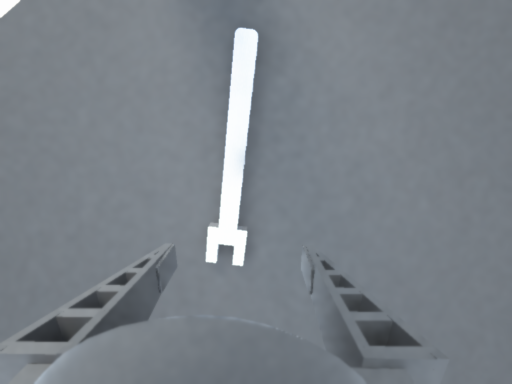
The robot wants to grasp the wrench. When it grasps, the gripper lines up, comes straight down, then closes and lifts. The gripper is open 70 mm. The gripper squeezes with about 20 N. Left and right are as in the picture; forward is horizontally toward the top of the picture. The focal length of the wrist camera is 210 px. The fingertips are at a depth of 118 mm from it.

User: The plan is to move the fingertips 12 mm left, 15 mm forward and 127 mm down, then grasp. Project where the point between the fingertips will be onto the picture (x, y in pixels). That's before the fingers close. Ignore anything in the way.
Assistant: (237, 178)

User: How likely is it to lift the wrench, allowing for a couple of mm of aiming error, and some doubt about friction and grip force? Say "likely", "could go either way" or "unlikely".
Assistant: likely

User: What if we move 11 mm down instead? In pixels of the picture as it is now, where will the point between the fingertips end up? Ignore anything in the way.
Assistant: (240, 245)

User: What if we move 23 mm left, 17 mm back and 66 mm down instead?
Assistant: (219, 229)

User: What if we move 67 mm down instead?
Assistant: (245, 210)

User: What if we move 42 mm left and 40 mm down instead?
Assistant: (186, 224)

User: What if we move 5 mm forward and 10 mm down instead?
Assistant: (240, 238)

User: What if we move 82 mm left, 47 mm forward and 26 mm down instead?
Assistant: (106, 164)

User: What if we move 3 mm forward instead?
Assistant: (238, 251)

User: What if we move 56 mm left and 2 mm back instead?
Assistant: (139, 259)
